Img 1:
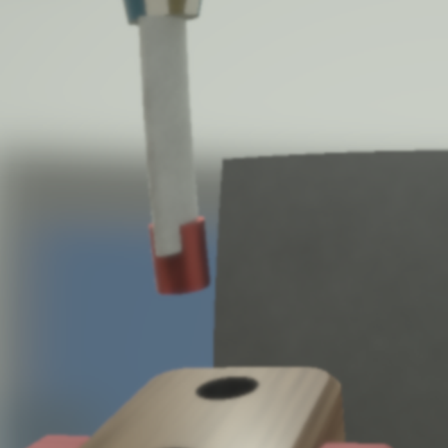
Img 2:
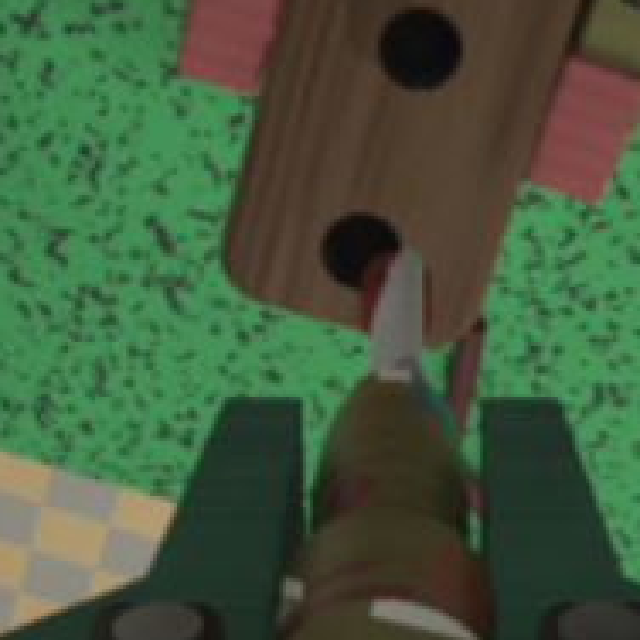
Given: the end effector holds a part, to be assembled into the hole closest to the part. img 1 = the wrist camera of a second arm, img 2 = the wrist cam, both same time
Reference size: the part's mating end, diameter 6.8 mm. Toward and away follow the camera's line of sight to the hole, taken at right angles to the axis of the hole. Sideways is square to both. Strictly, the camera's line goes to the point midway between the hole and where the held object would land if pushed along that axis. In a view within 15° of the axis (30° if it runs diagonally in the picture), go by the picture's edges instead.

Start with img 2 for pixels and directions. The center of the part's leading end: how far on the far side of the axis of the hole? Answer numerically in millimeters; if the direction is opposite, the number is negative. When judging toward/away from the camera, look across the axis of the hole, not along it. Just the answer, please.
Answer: -1.4

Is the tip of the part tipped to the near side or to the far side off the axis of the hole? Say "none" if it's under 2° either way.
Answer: none

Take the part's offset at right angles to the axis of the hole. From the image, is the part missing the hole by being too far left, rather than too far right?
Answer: No

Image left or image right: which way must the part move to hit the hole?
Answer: Image left
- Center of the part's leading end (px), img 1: [183, 288]
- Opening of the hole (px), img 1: [227, 387]
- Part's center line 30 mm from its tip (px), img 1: [164, 40]
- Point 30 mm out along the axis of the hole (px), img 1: [204, 153]
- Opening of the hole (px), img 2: [361, 251]
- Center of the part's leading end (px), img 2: [396, 284]
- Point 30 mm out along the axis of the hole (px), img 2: [350, 356]
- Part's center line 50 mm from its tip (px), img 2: [389, 521]
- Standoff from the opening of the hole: 13.9 mm
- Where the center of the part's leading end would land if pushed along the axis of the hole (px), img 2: [398, 241]
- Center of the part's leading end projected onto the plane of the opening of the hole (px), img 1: [197, 394]
